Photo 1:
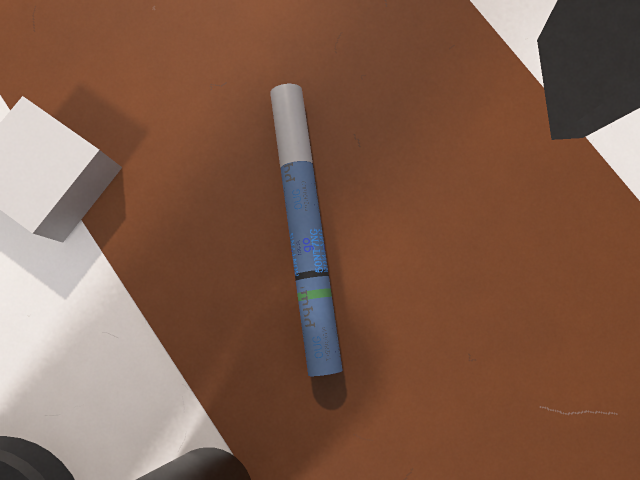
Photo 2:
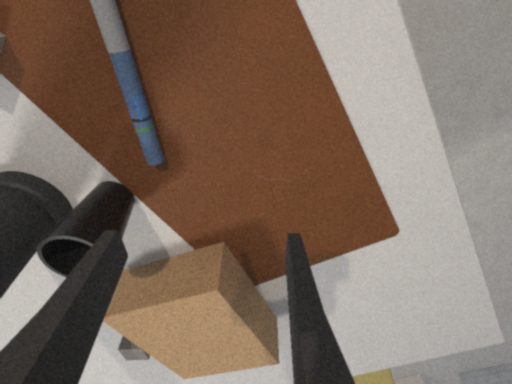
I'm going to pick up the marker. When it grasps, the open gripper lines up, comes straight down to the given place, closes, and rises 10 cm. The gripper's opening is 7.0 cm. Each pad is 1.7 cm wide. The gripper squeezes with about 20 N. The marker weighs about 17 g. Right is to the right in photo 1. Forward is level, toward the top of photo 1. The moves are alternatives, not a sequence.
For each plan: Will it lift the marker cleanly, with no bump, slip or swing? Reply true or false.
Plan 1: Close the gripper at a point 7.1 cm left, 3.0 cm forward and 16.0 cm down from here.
true
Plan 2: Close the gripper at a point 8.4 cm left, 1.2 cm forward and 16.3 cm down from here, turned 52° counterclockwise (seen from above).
true
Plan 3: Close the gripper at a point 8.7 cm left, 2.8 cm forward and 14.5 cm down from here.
false
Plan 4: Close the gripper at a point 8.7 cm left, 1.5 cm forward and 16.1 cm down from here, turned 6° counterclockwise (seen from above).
true
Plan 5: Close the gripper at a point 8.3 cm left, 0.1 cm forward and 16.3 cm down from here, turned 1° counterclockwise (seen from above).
true
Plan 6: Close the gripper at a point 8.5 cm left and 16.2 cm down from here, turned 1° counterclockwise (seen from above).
true
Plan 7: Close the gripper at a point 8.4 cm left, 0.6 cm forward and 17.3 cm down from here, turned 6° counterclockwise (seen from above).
false
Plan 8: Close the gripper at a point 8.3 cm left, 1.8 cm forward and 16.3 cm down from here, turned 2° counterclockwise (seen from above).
true
